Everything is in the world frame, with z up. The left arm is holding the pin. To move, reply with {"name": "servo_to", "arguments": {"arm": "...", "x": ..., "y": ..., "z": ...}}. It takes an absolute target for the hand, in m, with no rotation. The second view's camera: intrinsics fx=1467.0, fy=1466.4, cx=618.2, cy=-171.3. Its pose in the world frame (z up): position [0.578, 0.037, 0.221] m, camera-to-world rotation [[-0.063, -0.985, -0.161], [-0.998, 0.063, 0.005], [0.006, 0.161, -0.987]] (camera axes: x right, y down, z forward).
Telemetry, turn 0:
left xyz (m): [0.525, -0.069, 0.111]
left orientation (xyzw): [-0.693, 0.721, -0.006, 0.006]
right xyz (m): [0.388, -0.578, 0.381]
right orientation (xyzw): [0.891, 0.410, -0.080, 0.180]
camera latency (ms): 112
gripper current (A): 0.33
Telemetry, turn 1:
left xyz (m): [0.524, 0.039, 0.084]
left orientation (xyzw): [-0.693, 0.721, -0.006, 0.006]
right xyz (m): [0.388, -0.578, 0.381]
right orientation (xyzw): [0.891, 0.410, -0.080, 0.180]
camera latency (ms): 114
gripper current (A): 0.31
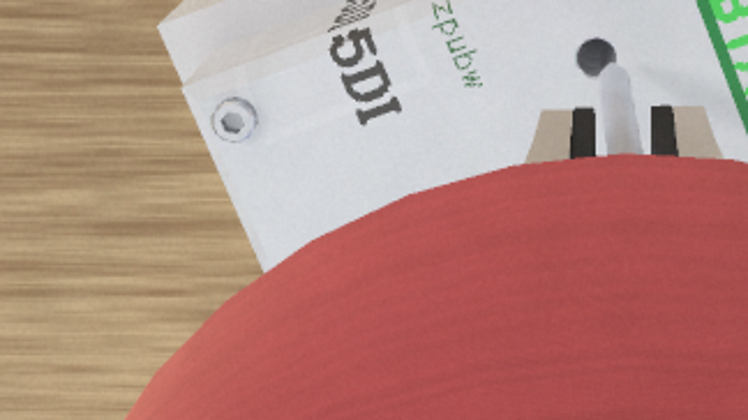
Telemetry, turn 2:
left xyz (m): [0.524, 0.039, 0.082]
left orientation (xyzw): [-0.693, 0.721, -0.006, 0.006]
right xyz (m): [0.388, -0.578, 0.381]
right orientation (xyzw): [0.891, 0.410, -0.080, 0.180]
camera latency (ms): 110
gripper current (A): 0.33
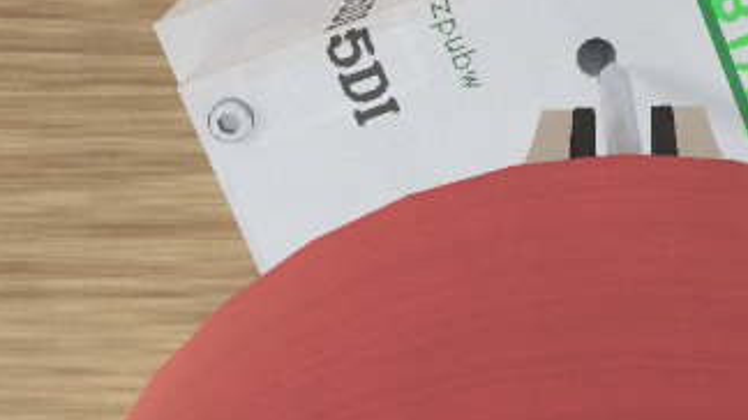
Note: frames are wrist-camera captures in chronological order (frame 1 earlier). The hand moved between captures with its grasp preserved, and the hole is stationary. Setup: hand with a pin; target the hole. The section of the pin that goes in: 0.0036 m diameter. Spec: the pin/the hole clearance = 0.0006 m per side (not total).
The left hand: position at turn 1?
[0.524, 0.039, 0.084]
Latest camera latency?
110 ms
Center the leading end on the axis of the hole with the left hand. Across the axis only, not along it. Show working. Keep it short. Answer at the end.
Now at [0.524, 0.039, 0.082]
Move by [0.000, 0.002, 0.000]
x: 0.524 + 0.000 = 0.524
y: 0.039 + 0.002 = 0.041
z: 0.082 + 0.000 = 0.082
So: {"name": "servo_to", "arguments": {"arm": "left", "x": 0.524, "y": 0.041, "z": 0.082}}
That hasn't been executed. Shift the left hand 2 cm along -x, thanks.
{"name": "servo_to", "arguments": {"arm": "left", "x": 0.504, "y": 0.039, "z": 0.082}}
